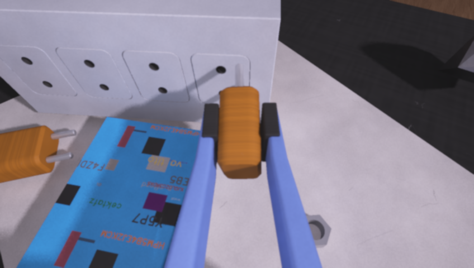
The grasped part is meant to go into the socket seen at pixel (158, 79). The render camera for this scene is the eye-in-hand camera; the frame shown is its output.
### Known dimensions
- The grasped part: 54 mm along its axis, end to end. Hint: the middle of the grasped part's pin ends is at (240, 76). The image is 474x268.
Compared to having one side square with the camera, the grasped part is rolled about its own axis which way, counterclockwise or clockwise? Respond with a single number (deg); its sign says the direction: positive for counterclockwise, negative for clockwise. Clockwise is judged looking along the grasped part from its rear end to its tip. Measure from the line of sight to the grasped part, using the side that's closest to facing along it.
+4
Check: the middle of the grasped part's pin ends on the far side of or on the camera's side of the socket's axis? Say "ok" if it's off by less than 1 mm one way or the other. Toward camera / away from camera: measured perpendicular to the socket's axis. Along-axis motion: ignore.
Camera's side
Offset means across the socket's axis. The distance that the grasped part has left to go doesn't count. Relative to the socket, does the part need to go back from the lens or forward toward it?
Back from the lens, 24 mm.
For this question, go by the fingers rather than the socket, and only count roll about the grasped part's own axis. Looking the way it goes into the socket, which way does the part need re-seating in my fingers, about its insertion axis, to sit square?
Clockwise
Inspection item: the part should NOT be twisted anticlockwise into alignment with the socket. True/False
True
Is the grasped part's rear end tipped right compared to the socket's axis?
Yes
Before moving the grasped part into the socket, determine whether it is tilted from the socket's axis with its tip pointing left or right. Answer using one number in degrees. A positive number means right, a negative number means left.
-8
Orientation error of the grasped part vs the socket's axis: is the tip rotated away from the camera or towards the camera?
Towards
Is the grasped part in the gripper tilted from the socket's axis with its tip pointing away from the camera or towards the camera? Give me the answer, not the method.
Towards
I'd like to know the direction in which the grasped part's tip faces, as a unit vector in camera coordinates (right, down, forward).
[0.00, -0.92, 0.38]
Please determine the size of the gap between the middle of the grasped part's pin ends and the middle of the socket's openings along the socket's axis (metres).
0.004 m
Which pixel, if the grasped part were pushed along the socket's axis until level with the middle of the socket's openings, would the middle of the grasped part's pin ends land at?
(241, 71)
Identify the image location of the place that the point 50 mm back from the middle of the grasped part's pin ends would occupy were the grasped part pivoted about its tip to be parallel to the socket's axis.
(231, 156)
